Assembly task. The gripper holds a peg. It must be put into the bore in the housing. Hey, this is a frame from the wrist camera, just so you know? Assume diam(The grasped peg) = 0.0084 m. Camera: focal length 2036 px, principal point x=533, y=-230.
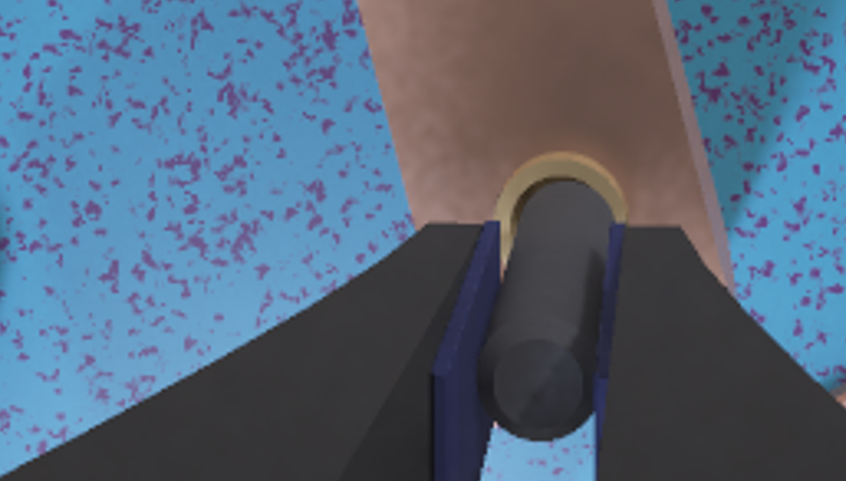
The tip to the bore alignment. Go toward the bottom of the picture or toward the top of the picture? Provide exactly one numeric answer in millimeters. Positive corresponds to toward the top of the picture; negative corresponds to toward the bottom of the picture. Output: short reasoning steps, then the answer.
Tip at x=568, y=226, bore at x=560, y=226
Gap along the axis ≈ 3.0 mm
Pushed straight in, it lands at x=569, y=219
Its miss has a component of 7.2 px toward the top of the picture
Scale that way ≈ 11.38 px/mm
Offset = 7.2 / 11.38 = 0.6 mm
=> -0.6
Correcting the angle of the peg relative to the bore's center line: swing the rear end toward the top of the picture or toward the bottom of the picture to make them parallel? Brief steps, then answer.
Tip at x=568, y=226
30 mm back along its center line: x=549, y=324
If it were straight, that would be at x=548, y=313
The difference has a component of 11.1 px toward the bottom of the picture
At about 13.95 px/mm, that's 11.1 / 13.95 = 0.8 mm
Its rear end leans asin(0.8 / 30) = 2° that way, so its tip points toward the top of the picture
=> Up
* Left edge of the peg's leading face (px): x=534, y=225
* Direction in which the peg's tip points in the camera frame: [0.06, -0.01, 1.00]
